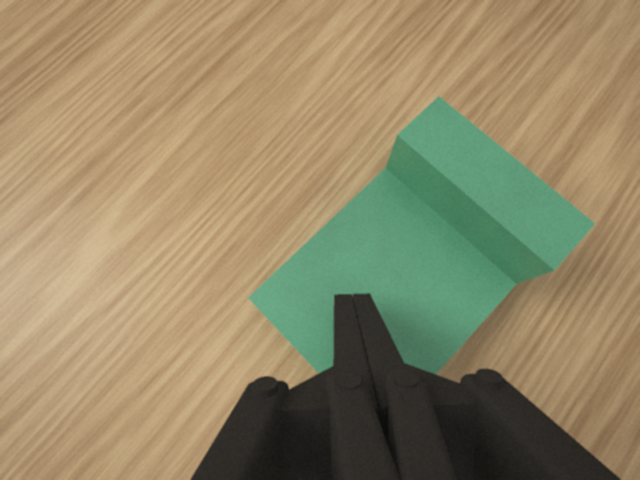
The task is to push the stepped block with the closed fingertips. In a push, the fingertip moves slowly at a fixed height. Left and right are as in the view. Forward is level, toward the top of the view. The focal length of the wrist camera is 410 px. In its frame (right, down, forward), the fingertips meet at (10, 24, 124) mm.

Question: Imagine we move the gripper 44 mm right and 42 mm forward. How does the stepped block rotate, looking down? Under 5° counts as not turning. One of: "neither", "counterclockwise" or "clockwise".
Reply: neither

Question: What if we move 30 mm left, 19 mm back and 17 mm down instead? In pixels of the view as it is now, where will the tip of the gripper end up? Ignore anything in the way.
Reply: (257, 381)

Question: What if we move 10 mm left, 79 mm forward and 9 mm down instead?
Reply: (319, 108)
